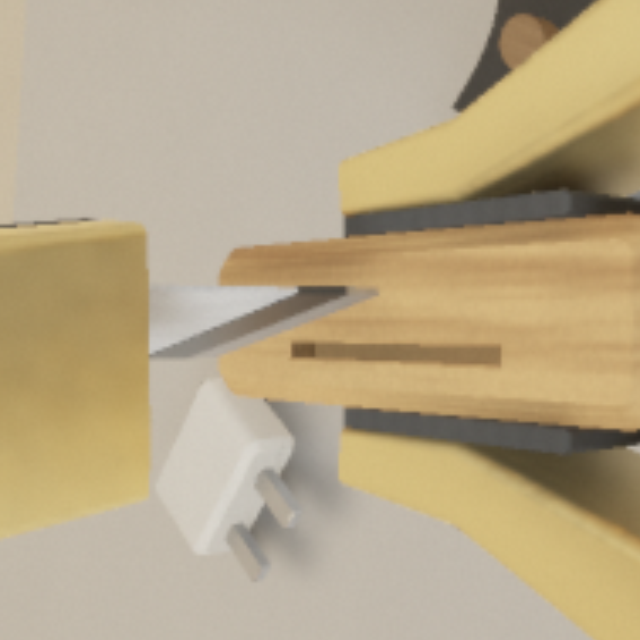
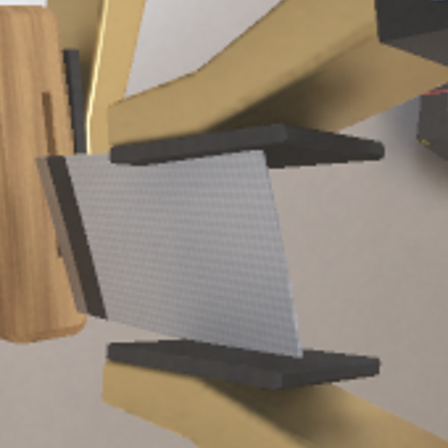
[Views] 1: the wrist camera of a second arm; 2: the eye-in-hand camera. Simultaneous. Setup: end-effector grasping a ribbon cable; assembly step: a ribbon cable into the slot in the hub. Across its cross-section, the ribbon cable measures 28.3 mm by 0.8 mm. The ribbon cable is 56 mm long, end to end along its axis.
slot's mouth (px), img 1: [383, 352]
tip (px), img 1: [288, 326]
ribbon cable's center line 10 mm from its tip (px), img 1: [210, 326]
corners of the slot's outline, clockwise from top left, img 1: [288, 341], [498, 346], [498, 365], [288, 357]
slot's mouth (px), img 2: [55, 174]
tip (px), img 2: [58, 235]
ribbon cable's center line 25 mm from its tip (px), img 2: [141, 245]
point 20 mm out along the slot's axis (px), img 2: [117, 169]
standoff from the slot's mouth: 3.6 mm
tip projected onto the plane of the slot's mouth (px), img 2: [48, 235]
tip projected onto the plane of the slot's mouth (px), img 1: [314, 326]
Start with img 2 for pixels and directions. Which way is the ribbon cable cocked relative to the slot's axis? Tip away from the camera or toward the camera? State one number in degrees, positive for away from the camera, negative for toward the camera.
0
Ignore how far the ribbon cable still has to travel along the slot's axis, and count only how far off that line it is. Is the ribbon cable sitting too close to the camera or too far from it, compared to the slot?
Too close
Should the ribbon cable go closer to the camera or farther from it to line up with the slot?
Farther
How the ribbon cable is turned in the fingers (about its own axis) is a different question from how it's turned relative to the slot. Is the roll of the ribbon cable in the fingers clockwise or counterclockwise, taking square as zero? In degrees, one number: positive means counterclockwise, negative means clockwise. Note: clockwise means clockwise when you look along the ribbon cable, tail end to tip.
21
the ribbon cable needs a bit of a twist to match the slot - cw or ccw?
cw
